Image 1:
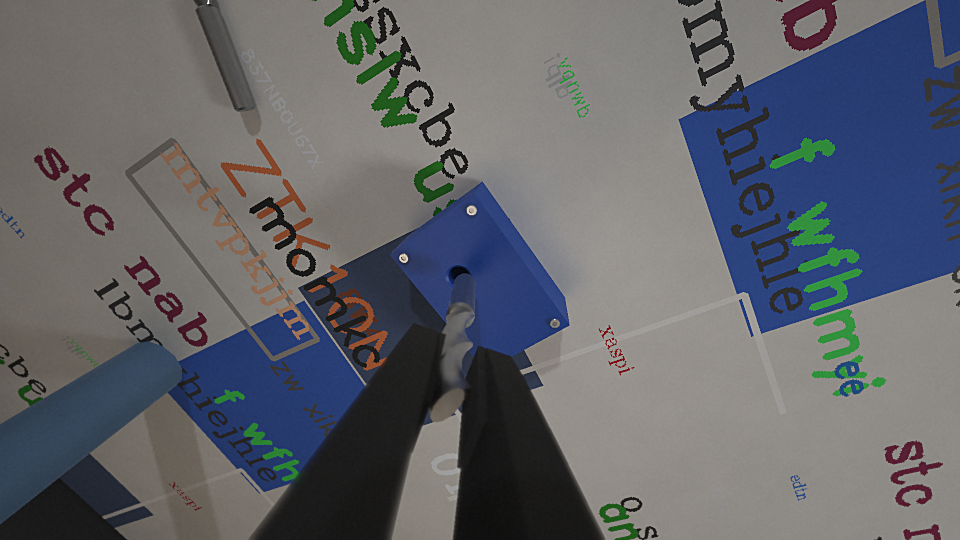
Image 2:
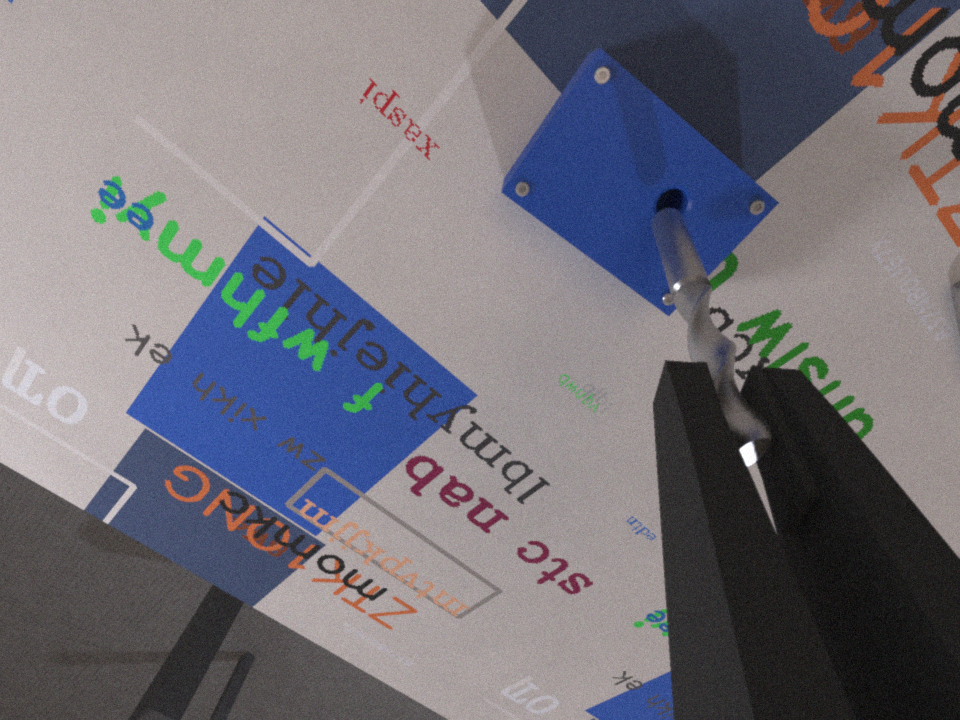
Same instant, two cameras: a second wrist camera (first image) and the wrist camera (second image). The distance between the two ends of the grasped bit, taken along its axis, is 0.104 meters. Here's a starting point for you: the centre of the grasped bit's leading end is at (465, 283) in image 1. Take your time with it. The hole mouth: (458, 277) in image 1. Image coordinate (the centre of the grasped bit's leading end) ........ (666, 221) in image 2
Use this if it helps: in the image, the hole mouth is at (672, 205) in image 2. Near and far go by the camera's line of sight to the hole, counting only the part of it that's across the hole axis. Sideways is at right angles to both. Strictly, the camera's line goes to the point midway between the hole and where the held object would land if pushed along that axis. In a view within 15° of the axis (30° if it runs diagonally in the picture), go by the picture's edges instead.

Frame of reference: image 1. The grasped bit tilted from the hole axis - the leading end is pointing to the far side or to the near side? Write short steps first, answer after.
Leading end at (465, 283)
50 mm back along its center line: (459, 319)
If it were straight, that would be at (443, 340)
The difference has a component of 23.9 px to the near side
At about 2.41 px/mm, that's 23.9 / 2.41 = 9.9 mm
Its back end leans asin(9.9 / 50) = 11° that way, so its leading end points to the far side
So: Far side
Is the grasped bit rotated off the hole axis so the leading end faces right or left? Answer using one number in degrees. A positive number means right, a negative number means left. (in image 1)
-3
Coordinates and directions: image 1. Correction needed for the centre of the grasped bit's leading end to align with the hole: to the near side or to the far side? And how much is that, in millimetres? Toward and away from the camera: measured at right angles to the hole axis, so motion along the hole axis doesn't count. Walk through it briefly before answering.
Image 1: leading end at (465, 283), hole at (458, 277)
Image 2: leading end at (666, 221), hole at (672, 205)
Let g be the gap along the axis, d the offset away from image 1's camera, and s the offset to the right in image 1
s ≈ 4.0 mm
In image 1 it looks 1.4 mm out along the axis: 0.43 g + 0.9 d - 0.02 s = 1.4
In image 2 it looks 1.9 mm out along the axis: 0.33 g - 0.49 d - 0.81 s = 1.9
Solving: g = 10.5 mm, d = -3.4 mm
So: 3.4 mm to the far side
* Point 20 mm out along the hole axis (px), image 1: (450, 294)
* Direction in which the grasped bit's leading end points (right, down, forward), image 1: [0.00, -0.22, 0.98]
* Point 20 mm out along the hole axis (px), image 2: (688, 217)
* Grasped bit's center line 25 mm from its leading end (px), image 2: (678, 255)
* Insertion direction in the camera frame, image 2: [0.07, -0.48, 0.87]
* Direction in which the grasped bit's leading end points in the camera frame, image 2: [0.13, -0.64, 0.76]
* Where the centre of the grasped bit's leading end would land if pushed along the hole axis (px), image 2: (659, 214)
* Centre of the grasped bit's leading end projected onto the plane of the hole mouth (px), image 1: (468, 274)
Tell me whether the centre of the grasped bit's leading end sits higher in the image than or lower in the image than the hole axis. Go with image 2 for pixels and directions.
Lower
